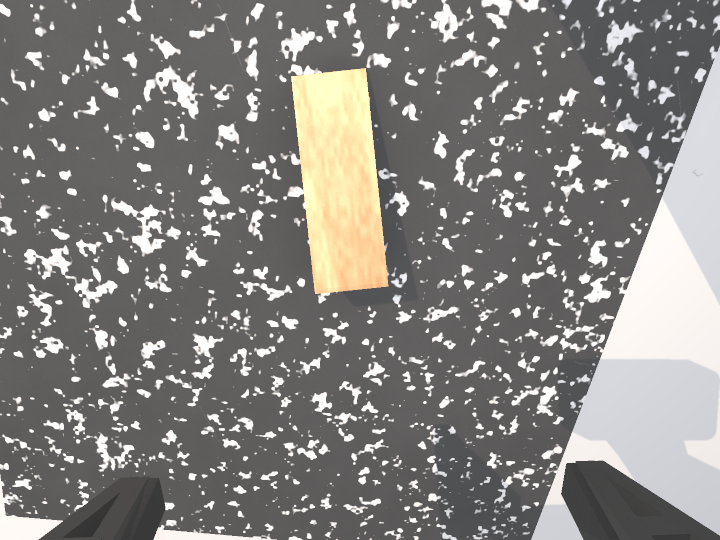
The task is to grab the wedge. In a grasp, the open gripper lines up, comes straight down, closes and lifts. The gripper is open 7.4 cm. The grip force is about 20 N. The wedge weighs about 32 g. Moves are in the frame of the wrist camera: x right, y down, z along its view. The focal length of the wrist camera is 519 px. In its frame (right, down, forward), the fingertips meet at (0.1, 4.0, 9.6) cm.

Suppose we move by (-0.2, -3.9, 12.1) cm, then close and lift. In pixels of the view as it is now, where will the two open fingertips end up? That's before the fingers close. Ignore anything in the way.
(268, 275) and (445, 270)

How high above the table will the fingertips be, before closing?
3.7 cm

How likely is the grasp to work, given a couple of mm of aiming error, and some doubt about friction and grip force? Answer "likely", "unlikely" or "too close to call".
unlikely

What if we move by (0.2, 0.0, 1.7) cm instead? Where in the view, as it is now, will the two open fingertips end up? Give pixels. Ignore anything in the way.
(204, 458) and (543, 446)
